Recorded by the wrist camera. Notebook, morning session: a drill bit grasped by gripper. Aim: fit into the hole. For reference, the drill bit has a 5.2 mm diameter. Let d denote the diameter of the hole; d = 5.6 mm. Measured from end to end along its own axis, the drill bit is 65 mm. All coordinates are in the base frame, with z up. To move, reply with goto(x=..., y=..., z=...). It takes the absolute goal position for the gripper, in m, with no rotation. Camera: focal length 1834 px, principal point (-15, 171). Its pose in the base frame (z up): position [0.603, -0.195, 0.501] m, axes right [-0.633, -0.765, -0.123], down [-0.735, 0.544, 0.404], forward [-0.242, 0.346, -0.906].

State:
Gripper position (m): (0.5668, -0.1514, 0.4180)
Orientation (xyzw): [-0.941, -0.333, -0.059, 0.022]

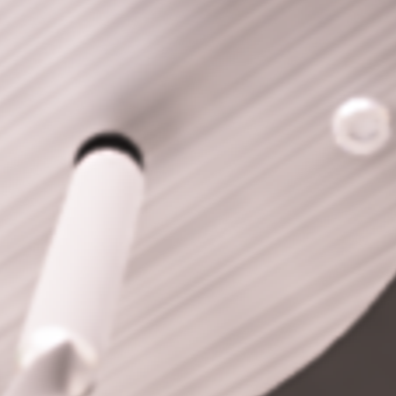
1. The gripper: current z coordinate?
0.4180 m
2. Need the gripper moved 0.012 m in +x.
goto(x=0.5788, y=-0.1514, z=0.4180)
